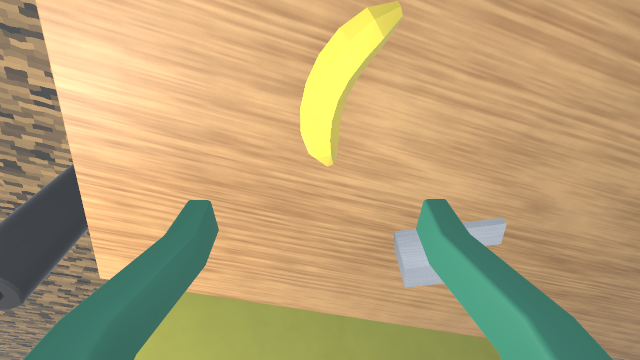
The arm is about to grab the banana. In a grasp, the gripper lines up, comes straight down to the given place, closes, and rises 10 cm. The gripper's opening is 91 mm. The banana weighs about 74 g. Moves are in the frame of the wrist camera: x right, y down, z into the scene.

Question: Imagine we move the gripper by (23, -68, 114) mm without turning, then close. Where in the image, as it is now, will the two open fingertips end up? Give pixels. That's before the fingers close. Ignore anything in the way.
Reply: (291, 118) and (399, 118)

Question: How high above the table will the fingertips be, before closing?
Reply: 7 mm

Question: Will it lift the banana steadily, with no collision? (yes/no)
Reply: yes

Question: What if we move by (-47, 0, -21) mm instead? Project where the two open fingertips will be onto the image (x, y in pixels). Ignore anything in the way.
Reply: (69, 223) and (314, 222)

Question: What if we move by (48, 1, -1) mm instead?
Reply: (323, 219) and (527, 218)

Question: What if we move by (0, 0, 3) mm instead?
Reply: (217, 215) and (417, 214)

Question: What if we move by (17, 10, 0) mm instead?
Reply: (253, 239) and (457, 238)
